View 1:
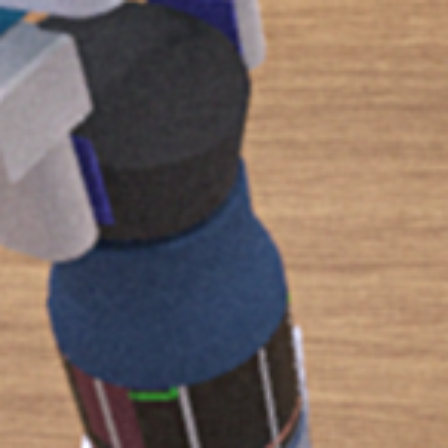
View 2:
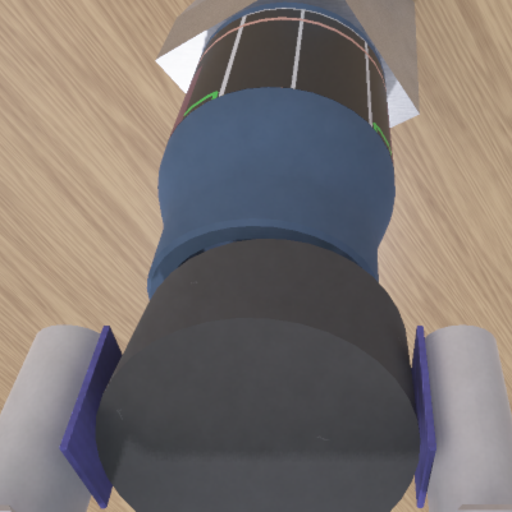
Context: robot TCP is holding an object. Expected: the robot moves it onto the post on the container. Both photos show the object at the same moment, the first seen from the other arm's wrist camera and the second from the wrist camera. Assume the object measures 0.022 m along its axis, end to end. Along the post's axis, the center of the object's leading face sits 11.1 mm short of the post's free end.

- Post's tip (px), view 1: (140, 182)
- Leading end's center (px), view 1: (121, 151)
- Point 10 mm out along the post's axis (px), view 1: (132, 148)
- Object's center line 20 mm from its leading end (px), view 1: (125, 84)
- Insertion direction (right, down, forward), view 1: [0.21, 0.76, 0.61]
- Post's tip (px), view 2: (264, 303)
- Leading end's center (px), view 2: (274, 352)
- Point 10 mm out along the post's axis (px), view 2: (258, 345)
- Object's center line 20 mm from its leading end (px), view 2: (260, 438)
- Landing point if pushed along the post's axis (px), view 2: (279, 305)
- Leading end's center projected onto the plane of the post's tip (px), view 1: (130, 189)

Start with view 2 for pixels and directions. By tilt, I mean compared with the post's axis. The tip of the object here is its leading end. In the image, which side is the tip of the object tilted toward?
Right

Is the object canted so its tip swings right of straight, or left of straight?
Right

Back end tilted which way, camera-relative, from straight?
Toward the camera.

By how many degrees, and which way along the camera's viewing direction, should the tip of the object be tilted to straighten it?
16° toward the camera

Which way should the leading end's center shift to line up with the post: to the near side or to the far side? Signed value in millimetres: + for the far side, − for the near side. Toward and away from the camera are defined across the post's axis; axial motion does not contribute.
0

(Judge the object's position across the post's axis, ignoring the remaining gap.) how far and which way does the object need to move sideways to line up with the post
3 mm left

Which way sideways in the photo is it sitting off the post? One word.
right
